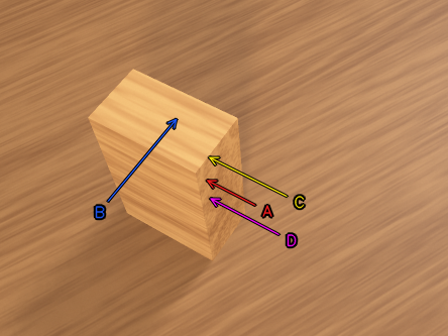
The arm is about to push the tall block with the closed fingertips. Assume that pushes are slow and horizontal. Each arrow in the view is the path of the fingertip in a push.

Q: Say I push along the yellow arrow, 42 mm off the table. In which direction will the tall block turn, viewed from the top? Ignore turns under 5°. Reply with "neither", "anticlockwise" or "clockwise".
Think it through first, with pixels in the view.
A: The push goes from (286, 196) to (209, 157).
In the view, it goes mostly left.
The center of mass is at (175, 171).
The push's line passes above the center of mass.
Pushing left, above the center of mass, turns it counterclockwise.
Answer: anticlockwise
